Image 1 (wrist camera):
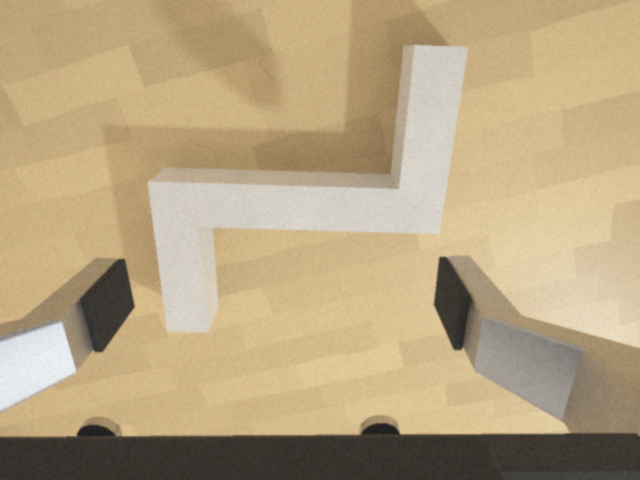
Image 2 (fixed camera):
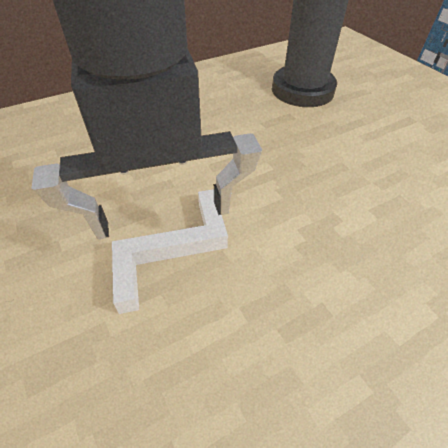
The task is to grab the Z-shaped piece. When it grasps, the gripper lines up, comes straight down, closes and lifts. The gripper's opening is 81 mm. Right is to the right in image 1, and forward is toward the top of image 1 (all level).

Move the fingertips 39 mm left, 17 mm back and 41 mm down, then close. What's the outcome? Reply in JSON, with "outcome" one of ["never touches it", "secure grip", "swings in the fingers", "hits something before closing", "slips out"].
{"outcome": "secure grip"}

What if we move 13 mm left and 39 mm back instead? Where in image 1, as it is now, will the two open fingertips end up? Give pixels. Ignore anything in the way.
(110, 396) and (378, 394)

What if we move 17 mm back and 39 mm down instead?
(181, 271) and (404, 270)
